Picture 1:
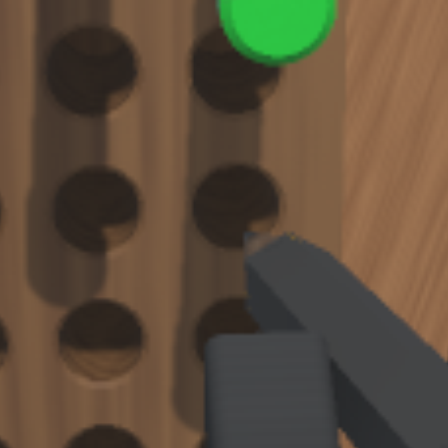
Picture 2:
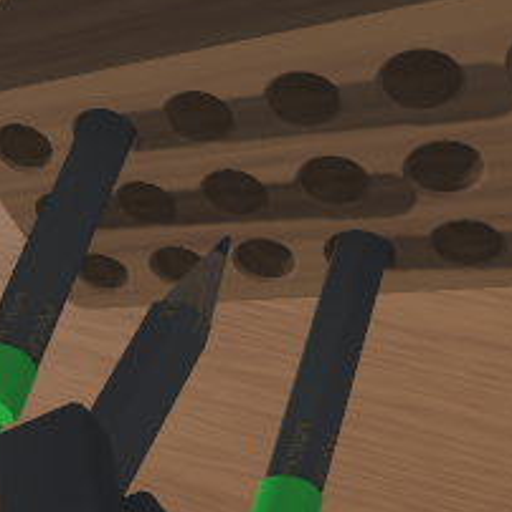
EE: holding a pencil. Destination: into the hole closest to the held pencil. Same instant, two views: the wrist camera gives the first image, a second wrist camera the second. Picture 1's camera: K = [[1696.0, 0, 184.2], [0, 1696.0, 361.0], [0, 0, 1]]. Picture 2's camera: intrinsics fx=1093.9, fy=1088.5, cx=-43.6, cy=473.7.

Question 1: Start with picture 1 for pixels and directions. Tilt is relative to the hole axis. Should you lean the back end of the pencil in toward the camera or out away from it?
away

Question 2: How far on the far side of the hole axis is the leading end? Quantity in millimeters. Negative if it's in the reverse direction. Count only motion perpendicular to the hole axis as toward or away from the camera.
-5.2

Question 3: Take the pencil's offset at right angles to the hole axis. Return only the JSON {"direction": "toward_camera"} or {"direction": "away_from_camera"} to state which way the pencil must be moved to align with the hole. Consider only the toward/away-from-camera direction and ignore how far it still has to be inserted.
{"direction": "away_from_camera"}

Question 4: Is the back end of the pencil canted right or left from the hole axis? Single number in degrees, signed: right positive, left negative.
+8.9
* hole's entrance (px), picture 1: (236,209)
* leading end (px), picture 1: (247,236)
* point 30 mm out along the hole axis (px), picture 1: (252,281)
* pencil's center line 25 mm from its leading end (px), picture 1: (299,292)
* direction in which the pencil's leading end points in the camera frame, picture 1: [-0.18, -0.30, 0.94]
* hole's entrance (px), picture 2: (302,103)
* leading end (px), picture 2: (228,238)
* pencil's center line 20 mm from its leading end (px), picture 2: (179,324)
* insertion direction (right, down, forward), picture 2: [0.36, -0.84, 0.39]
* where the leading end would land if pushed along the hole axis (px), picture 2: (273,110)
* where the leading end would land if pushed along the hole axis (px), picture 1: (232,172)

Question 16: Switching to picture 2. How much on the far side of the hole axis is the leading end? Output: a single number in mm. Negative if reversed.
+3.2

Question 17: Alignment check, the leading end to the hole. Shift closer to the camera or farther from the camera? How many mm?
3.2 mm closer
